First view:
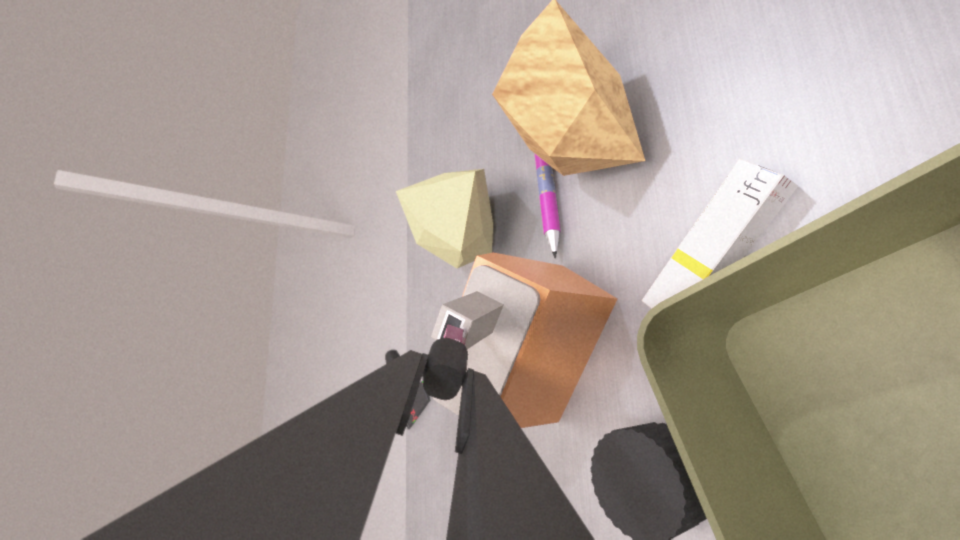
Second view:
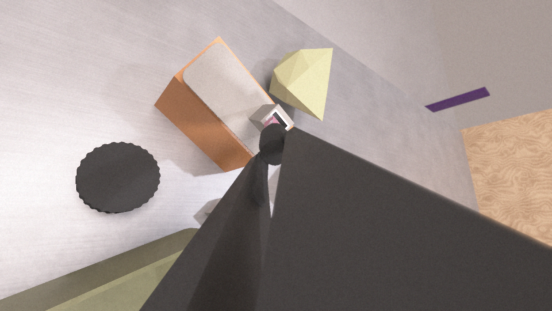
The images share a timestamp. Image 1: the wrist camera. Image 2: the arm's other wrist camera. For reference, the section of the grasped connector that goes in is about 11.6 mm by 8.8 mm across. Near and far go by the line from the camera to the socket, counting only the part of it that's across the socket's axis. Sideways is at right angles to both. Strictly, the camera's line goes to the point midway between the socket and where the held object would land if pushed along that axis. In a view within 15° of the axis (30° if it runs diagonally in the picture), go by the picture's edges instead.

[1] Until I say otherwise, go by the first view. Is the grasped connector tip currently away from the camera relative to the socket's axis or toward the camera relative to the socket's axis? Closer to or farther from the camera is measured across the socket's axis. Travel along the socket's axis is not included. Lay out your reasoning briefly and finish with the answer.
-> The first view: tip at (451, 339), socket at (450, 329)
The second view: tip at (275, 126), socket at (277, 122)
Let g be the gap along the axis, d the offset away from the first view's camera, and s the offset downward in the first view
s ≈ 3.7 mm
In the first view it looks 1.7 mm out along the axis: 0.53 g + 0.85 d - 0.02 s = 1.7
In the second view it looks 2.5 mm across the axis (down is positive): -0.96 d + 0.26 s = 2.5
Solving: g = 5.9 mm, d = -1.6 mm
Answer: toward
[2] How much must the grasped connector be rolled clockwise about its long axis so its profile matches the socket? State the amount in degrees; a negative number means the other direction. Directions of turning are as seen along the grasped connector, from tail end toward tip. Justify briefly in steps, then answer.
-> Across its tip, its midline runs from (441, 335) to (461, 342)
Matched to the socket, that would run from (441, 335) to (461, 342)
So it's rolled about 0°
Answer: 0
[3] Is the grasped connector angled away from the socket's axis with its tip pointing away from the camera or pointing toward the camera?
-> away
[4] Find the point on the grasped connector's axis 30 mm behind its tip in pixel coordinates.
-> (443, 376)
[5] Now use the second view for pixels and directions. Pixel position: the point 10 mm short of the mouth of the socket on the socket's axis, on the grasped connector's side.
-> (283, 123)
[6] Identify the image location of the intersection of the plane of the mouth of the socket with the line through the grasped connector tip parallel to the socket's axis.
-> (272, 125)
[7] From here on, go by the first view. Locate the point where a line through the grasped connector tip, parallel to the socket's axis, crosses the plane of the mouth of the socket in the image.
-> (457, 335)
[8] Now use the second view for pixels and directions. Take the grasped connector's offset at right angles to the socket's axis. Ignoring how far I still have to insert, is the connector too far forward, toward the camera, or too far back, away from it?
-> It's too far forward.
